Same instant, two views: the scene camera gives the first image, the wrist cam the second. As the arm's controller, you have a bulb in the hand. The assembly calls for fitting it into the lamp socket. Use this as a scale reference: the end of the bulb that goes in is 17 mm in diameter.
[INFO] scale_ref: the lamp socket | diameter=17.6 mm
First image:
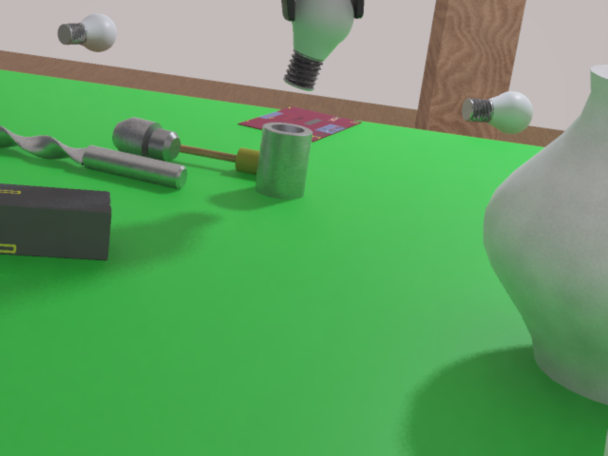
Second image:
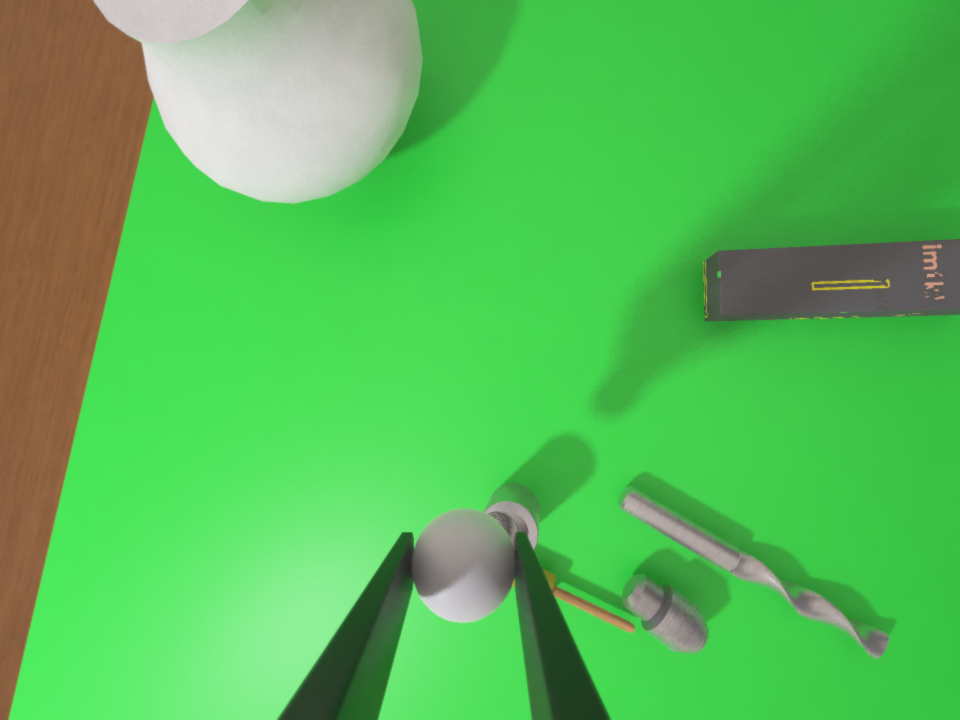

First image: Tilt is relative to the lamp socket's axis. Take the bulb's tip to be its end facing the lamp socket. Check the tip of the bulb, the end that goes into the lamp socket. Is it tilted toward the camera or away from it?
Away from it
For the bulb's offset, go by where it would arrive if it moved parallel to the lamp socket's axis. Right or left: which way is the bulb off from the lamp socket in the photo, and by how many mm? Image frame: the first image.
Right, 2 mm
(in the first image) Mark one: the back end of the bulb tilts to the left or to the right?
right
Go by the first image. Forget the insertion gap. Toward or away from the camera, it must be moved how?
Away from the camera
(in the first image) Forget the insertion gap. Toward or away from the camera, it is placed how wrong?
Too much toward the camera
